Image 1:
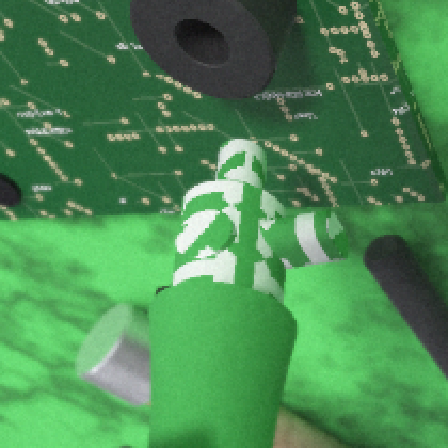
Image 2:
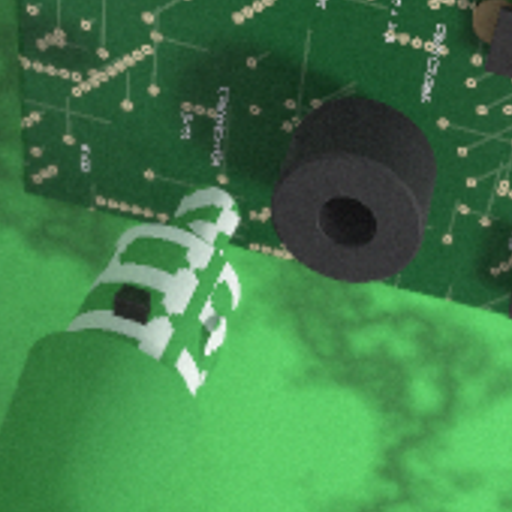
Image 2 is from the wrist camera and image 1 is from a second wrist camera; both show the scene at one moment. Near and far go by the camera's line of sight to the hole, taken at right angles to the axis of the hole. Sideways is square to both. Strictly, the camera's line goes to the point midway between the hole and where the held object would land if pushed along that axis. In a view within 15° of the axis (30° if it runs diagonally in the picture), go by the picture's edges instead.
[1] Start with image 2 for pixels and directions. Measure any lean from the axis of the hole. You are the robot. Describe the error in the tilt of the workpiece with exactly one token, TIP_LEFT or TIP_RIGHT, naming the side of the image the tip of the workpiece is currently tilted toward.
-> TIP_RIGHT
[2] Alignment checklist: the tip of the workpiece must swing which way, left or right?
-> left
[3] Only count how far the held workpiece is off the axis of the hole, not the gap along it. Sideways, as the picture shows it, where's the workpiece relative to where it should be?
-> Too far left
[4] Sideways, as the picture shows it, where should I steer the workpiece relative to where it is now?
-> Further right
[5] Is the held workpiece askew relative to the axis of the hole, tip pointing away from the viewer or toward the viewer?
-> Toward
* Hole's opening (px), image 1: (202, 44)
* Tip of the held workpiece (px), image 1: (243, 154)
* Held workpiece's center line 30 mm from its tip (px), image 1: (218, 388)
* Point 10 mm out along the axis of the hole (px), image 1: (172, 110)
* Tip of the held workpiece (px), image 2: (213, 205)
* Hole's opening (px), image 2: (346, 222)
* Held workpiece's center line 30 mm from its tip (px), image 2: (75, 470)
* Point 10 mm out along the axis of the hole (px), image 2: (326, 290)
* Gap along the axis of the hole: 3.2 mm
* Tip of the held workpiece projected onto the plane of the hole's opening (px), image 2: (221, 185)
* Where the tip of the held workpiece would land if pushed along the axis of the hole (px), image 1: (251, 134)
